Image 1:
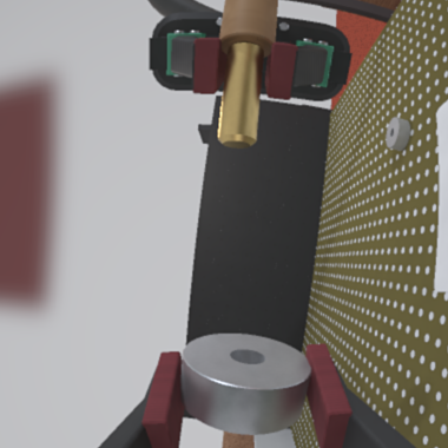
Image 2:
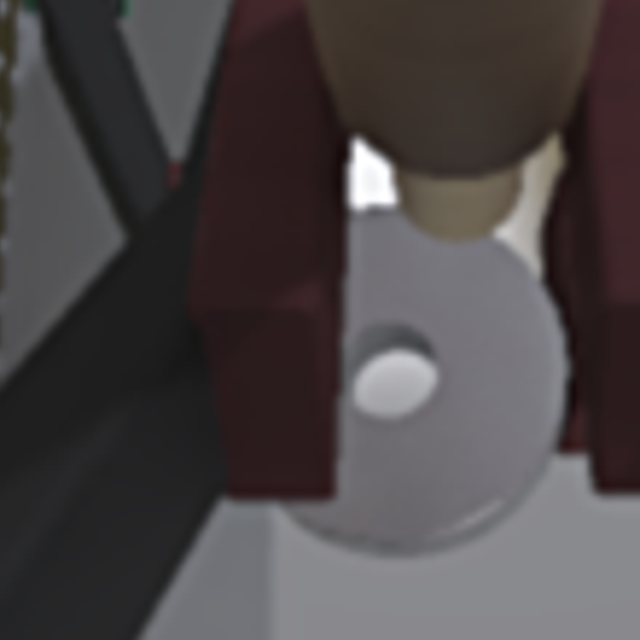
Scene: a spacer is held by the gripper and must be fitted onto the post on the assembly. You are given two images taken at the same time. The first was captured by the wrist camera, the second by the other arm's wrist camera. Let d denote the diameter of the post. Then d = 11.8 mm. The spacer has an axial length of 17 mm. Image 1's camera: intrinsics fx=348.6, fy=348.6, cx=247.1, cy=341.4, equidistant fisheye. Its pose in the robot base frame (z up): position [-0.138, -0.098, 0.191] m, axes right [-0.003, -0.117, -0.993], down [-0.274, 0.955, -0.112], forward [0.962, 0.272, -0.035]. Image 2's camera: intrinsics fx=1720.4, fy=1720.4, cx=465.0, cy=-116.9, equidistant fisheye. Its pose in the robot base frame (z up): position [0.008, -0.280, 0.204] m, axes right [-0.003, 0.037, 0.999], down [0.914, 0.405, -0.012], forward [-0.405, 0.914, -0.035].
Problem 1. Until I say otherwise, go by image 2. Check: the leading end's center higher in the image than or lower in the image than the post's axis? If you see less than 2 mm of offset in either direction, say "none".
Lower

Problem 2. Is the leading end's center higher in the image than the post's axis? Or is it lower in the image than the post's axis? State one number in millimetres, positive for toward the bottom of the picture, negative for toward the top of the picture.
7.5
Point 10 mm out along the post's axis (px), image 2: [457, 207]
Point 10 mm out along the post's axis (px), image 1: [233, 174]

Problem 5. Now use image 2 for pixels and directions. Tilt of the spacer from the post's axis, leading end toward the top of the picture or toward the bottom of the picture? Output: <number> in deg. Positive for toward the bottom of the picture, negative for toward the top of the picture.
-5
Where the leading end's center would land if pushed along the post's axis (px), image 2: [354, 263]
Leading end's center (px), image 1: [247, 356]
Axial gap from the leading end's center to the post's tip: 69.8 mm
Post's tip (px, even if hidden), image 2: [457, 182]
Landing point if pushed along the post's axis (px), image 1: [265, 153]
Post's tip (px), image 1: [236, 144]
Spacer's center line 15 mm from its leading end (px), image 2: [398, 393]
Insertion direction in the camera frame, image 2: [0.00, -0.40, -0.91]
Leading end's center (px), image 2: [388, 368]

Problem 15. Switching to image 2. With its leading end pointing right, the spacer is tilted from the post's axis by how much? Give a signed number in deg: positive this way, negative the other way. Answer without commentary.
-3

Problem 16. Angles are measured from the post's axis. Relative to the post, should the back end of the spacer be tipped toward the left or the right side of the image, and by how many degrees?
Toward the left side, 3 degrees
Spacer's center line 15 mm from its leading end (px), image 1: [242, 393]

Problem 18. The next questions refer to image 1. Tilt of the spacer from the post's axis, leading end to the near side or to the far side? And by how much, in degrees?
Near side, 5°

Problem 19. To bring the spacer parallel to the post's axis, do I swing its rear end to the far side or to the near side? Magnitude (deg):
Near side, 5°

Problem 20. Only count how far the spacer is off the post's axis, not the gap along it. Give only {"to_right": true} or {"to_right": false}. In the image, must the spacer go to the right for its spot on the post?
{"to_right": false}
